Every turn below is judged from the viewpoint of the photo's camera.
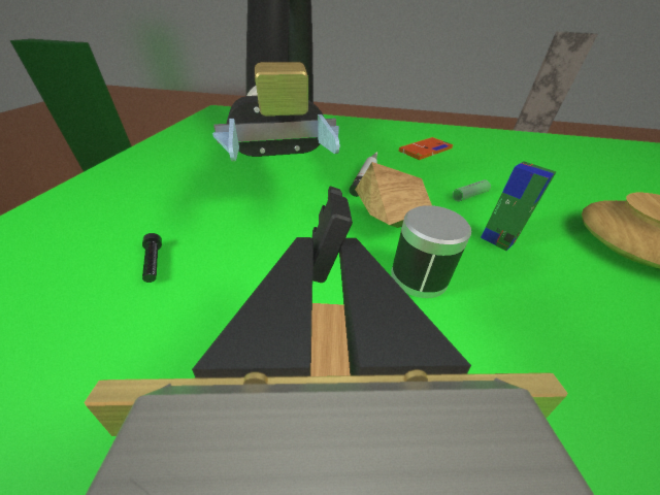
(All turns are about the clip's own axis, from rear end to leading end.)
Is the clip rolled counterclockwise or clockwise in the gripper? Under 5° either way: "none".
Clockwise
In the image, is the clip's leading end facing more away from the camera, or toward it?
Away
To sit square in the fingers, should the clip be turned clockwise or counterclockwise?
Counterclockwise
